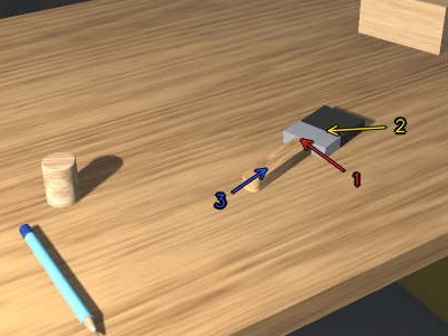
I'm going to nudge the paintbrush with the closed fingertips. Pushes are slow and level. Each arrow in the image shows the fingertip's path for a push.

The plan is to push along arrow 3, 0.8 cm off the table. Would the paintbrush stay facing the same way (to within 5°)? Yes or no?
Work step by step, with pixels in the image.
The push goes from (232, 192) to (265, 169).
In the image, it goes mostly right.
The center of mass is at (308, 142).
The push's line passes through the center of mass.
Pushing right, through the center of mass, slides it with almost no turn.
Answer: Yes
